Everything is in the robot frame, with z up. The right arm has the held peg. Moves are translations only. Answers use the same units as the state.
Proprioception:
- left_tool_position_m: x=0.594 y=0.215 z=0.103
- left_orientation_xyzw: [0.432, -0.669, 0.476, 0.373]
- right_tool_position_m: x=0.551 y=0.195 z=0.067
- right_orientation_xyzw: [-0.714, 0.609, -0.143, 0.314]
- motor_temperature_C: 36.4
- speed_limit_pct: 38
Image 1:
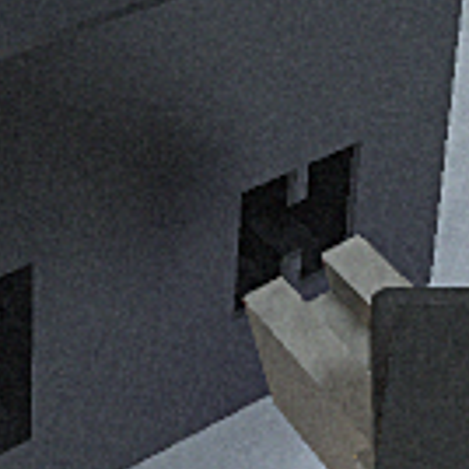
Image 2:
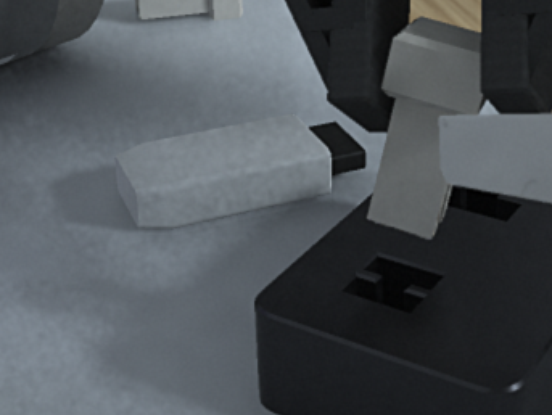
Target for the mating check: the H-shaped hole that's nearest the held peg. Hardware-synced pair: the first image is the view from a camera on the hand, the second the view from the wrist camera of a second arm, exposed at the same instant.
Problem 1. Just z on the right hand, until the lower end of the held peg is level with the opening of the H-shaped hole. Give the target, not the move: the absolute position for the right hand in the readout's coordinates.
x=0.551 y=0.195 z=0.059
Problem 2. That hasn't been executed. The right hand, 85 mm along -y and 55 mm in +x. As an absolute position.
x=0.606 y=0.110 z=0.067
